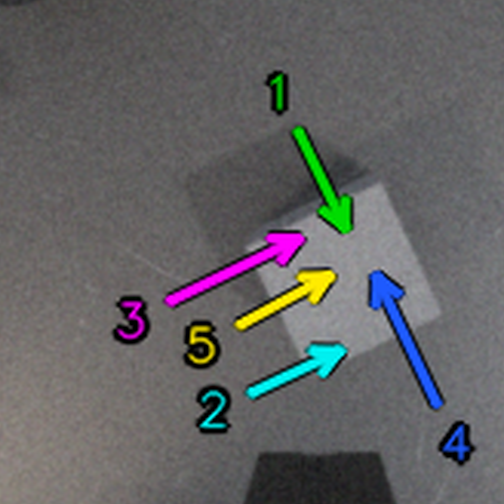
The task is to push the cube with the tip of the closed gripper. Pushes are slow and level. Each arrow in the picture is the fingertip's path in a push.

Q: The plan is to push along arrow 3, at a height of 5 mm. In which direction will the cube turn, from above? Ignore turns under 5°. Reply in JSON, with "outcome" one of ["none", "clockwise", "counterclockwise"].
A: {"outcome": "clockwise"}
